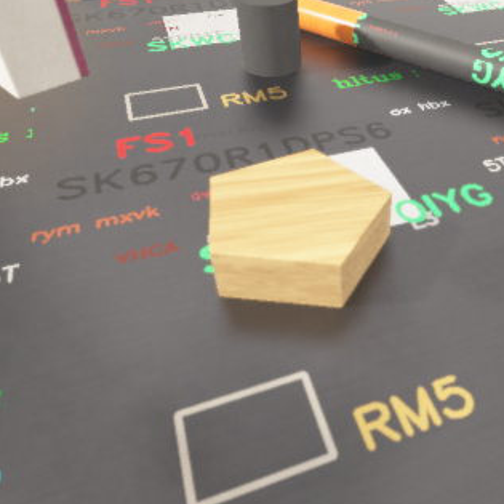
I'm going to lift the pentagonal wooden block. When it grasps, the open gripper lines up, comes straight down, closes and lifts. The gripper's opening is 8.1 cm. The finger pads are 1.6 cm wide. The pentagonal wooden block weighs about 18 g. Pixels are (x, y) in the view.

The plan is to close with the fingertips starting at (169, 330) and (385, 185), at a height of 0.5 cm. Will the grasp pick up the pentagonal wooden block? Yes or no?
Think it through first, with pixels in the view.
Way in: clear.
The fingers overlap it by 1.1 cm from their tips.
Width at the pads: 5.0 cm
Once gripped, the pads press on it head-on.
Weight: about 18 g
Center of mass: (296, 224), 0.4 cm horizontally from the middle of where it's gripped
The pads can hold that.
Answer: Yes
